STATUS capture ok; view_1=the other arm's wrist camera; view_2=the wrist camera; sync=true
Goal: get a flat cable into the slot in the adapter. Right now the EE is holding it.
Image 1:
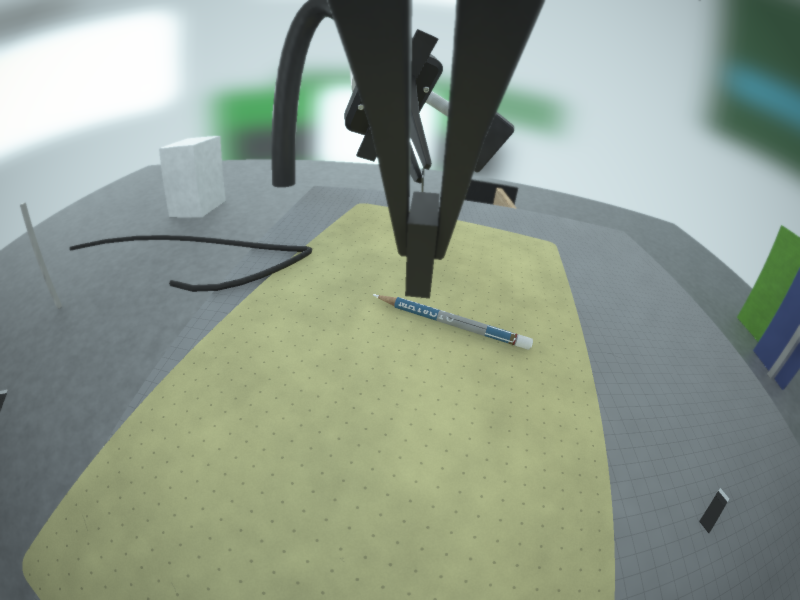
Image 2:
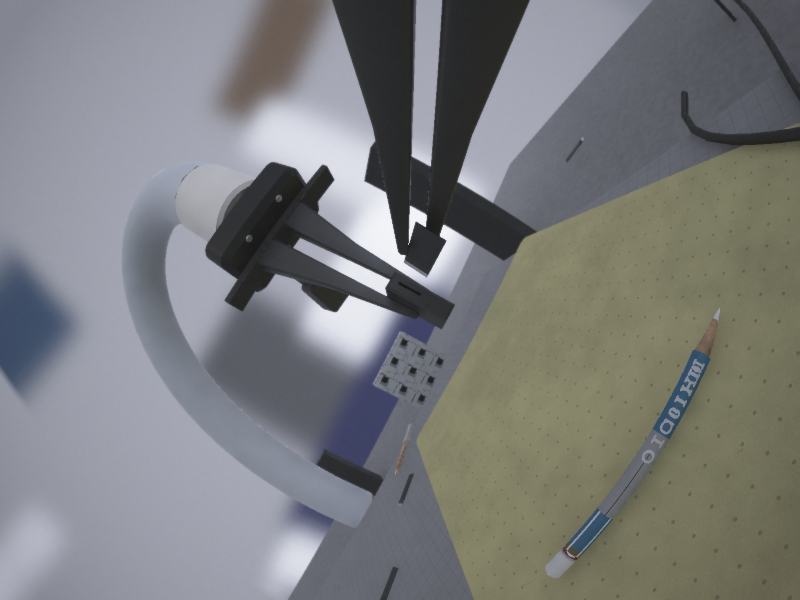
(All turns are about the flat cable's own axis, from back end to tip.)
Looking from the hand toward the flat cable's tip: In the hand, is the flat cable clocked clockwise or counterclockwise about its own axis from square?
Clockwise
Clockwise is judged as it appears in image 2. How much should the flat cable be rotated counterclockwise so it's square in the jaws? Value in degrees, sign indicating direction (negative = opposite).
27.2
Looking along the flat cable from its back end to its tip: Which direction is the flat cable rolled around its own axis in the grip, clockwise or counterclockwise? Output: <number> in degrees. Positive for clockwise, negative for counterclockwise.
27.2
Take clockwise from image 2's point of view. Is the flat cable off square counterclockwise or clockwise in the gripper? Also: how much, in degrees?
Clockwise, 27.2 deg
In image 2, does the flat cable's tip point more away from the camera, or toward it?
Away
